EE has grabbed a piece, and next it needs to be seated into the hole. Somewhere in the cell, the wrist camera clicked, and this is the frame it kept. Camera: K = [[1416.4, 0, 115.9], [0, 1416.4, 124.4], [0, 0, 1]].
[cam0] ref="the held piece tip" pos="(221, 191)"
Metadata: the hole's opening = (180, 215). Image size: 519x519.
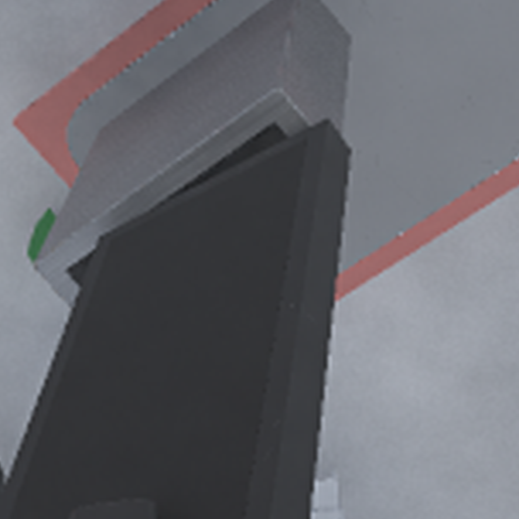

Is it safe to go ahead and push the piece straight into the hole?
No. Tilt the piece's rear end 6° towards the camera, pivoting on its tip. Twist it 6° counterclockwise, as seen from its rear end. Move the piece 5.9 mm left and 8.4 mm away from the camera. Then push it straight in.
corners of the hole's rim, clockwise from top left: (64, 270), (274, 121), (305, 157), (94, 303)
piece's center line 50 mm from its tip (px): (176, 364)
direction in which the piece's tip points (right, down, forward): [0.20, -0.48, 0.86]
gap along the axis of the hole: 2.5 mm
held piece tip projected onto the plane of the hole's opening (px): (223, 185)
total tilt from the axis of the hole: 6°
